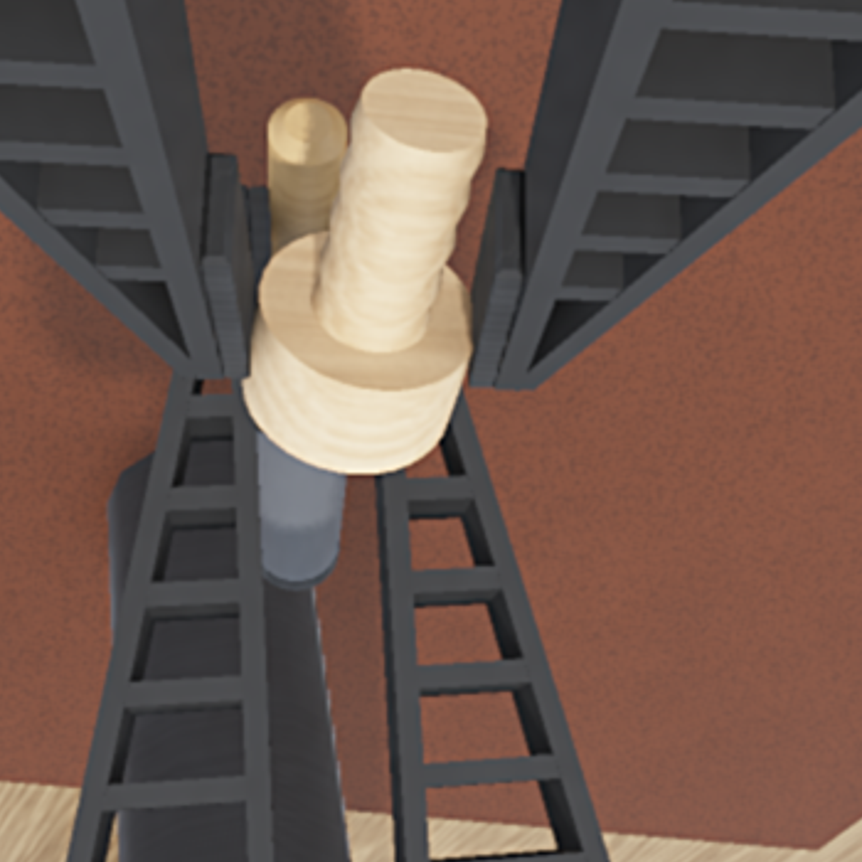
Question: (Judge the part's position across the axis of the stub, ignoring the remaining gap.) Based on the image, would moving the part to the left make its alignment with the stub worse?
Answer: No
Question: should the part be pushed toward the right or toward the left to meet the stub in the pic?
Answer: toward the left
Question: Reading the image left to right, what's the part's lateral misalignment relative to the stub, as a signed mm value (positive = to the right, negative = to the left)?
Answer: +4.8 mm
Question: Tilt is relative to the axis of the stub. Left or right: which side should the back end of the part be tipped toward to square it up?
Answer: Left
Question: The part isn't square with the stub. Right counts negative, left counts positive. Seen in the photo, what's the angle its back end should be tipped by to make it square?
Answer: 7°
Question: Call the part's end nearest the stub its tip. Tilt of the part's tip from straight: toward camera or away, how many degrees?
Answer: Toward, 18°
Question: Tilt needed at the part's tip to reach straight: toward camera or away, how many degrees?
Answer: Away, 18°
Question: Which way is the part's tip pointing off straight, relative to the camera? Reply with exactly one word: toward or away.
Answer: toward
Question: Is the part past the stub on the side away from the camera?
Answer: No
